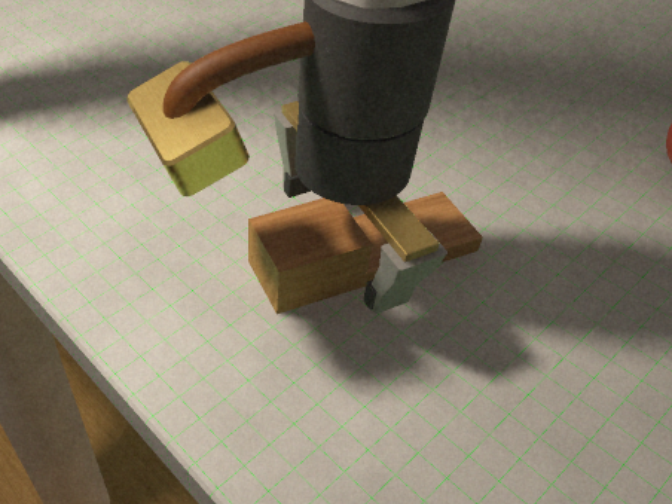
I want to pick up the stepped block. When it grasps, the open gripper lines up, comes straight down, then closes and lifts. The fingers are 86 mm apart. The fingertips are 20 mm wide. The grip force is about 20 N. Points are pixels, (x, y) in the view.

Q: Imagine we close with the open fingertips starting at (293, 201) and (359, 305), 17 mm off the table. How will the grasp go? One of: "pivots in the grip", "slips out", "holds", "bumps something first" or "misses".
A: holds
